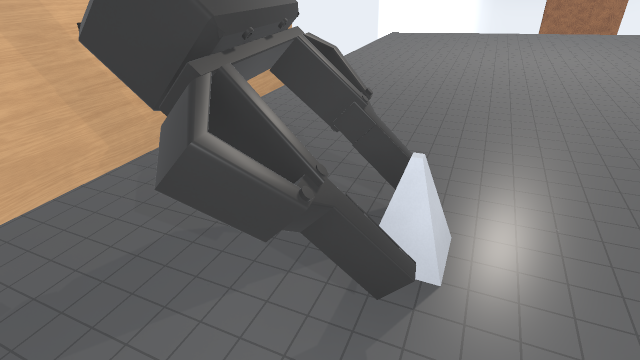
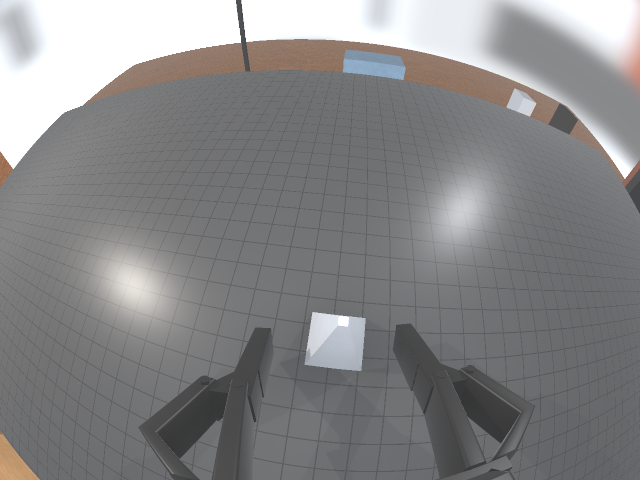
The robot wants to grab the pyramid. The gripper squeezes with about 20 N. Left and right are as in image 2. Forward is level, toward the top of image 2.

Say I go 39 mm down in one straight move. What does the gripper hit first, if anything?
The table
